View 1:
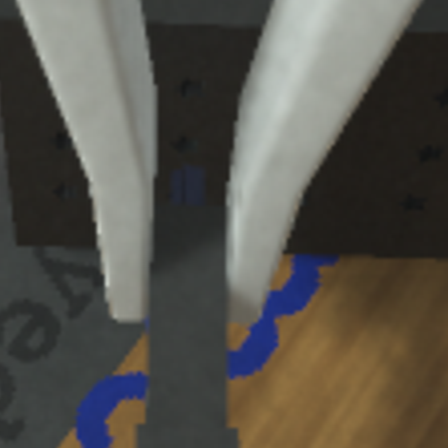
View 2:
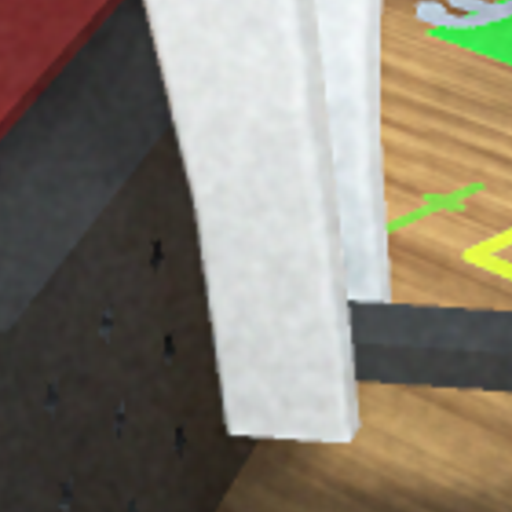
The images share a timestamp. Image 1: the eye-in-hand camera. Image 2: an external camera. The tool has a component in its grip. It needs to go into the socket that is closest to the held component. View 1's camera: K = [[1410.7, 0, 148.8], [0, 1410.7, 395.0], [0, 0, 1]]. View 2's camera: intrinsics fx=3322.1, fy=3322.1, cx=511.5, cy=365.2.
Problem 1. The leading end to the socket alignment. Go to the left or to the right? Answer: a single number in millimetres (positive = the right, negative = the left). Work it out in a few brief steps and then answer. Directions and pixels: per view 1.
Leading end at (189, 172), socket at (190, 89)
Gap along the axis ≈ 11.8 mm
Pushed straight in, it lands at (190, 89)
Its miss has a component of 0.0 px to the right
Scale that way ≈ 8.47 px/mm
Offset = 0.0 / 8.47 = 0.0 mm
=> 0.0

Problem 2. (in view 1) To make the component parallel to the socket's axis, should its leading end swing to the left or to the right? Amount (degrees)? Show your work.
Leading end at (189, 172)
30 mm back along its center line: (186, 409)
If it were straight, that would be at (186, 409)
The difference has a component of 0.0 px to the left
At about 9.5 px/mm, that's 0.0 / 9.5 = 0.0 mm
Its rear end leans asin(0.0 / 30) = 0° that way
=> 0°

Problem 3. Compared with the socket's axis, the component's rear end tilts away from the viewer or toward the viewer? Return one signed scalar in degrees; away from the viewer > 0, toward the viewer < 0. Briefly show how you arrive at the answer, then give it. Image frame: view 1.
If it were straight, the component would be seen about 55° from end-on
It's seen about 55° from end-on
Its rear end leans 55 - 55 = 0°
=> 0

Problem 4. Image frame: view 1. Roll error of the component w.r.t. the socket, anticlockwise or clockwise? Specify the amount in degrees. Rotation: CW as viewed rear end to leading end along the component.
Hard to tell from this view: somewhere between 18° clockwise and 11° anticlockwise. I'd look again from closer, or from another side.
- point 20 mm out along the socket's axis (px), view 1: (188, 232)
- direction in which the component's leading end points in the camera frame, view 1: [0.02, -0.90, 0.43]
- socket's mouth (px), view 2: (106, 323)
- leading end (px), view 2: (217, 331)
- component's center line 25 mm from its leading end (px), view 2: (457, 347)
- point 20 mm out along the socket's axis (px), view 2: (294, 336)
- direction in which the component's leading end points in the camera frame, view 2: [-0.97, -0.07, 0.24]
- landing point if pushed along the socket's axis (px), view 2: (106, 323)
